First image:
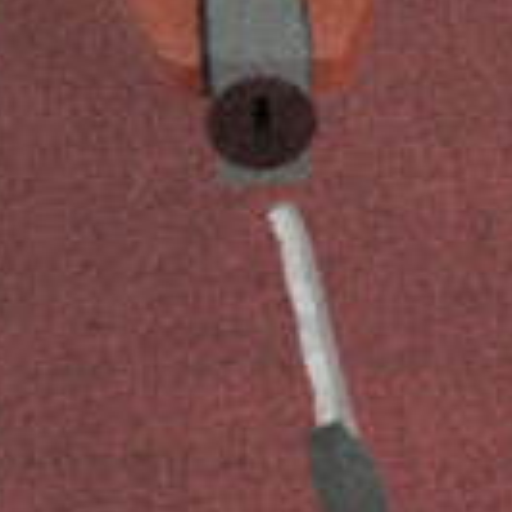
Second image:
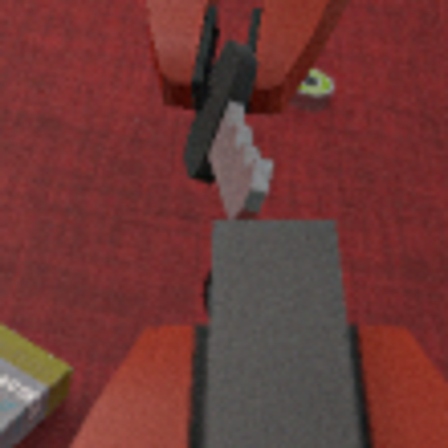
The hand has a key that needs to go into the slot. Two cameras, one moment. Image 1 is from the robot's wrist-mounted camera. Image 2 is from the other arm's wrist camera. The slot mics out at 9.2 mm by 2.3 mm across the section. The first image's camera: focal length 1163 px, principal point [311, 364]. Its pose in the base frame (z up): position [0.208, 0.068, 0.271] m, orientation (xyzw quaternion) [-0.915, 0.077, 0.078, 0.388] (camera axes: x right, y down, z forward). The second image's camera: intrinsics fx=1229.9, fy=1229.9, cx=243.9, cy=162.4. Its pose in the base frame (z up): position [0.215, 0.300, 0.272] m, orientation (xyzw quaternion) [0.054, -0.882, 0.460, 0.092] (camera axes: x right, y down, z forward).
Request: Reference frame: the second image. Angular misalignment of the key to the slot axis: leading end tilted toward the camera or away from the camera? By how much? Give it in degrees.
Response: 14.6° toward
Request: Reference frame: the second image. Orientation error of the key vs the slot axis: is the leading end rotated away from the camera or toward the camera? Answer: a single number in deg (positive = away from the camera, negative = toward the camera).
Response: -14.6
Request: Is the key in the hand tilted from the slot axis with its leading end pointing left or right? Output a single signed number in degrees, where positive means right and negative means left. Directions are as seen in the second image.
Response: 7.2
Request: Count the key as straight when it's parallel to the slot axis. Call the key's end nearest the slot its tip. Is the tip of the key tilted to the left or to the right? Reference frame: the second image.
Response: The tip is tilted to the right.
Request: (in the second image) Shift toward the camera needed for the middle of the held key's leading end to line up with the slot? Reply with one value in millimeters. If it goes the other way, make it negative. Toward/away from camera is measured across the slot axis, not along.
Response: -0.2
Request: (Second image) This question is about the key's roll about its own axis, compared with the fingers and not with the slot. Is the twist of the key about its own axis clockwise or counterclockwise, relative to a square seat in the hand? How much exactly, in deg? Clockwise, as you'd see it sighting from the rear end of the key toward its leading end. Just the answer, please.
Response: 18.8° counterclockwise
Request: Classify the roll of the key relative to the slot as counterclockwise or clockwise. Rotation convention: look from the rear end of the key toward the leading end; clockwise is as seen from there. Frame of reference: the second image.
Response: counterclockwise
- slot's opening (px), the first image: [261, 125]
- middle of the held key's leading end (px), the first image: [285, 209]
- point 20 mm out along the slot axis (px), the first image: [271, 221]
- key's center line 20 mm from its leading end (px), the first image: [318, 349]
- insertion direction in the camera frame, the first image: [-0.09, -0.72, 0.69]
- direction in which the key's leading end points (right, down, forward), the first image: [-0.20, -0.86, 0.47]
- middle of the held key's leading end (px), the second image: [254, 200]
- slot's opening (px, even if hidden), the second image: [273, 296]
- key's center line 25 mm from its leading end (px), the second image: [231, 141]
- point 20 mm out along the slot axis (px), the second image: [269, 191]
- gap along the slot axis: 17.9 mm
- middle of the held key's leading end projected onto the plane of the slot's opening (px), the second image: [255, 295]
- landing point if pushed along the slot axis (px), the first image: [275, 123]
